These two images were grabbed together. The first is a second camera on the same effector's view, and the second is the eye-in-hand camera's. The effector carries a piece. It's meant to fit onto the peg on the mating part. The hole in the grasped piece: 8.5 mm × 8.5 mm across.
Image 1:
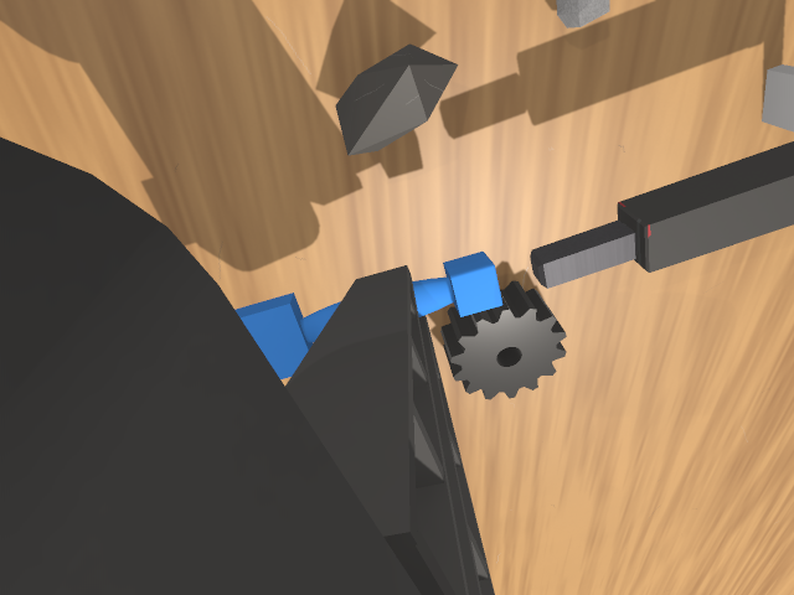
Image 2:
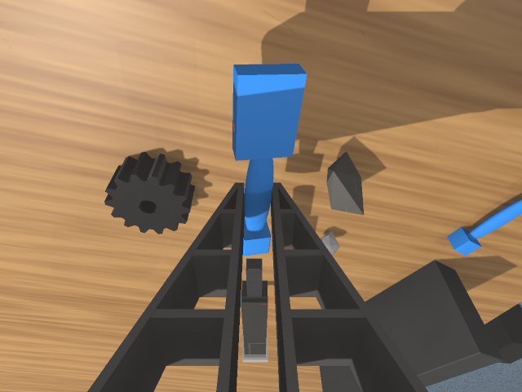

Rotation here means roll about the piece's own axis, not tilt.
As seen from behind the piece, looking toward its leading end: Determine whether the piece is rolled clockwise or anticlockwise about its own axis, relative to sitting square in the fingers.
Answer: Anticlockwise
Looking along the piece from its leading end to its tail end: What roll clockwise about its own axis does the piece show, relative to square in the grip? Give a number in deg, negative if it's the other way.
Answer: 12
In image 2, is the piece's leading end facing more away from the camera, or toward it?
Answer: Away
